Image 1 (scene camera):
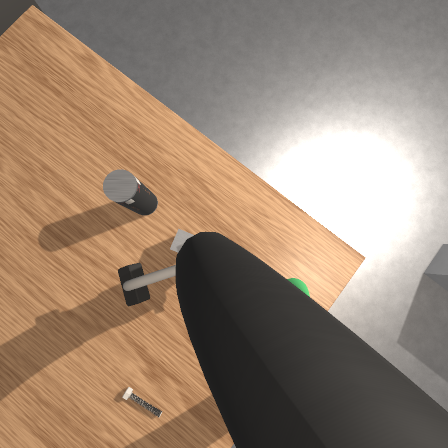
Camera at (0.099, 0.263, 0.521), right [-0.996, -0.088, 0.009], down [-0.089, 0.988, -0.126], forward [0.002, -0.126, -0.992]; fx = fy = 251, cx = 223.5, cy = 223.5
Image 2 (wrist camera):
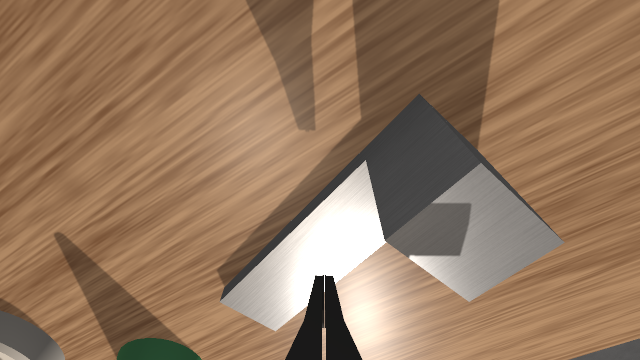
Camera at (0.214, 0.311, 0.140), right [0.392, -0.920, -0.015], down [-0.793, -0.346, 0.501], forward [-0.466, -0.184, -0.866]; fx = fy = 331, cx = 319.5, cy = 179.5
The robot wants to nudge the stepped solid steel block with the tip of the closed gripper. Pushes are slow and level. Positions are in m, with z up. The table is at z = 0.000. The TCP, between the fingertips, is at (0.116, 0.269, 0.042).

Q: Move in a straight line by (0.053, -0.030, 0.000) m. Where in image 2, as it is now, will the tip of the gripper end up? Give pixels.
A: (459, 211)

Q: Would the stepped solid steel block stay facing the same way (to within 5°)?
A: Yes.

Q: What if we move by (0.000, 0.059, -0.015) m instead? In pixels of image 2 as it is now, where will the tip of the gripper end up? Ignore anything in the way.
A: (196, 215)

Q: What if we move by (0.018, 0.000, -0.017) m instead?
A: (340, 226)

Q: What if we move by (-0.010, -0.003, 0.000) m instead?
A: (320, 300)

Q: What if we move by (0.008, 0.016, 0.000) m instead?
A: (296, 258)

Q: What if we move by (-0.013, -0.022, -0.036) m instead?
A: (352, 258)

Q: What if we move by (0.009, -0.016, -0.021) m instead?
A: (362, 245)
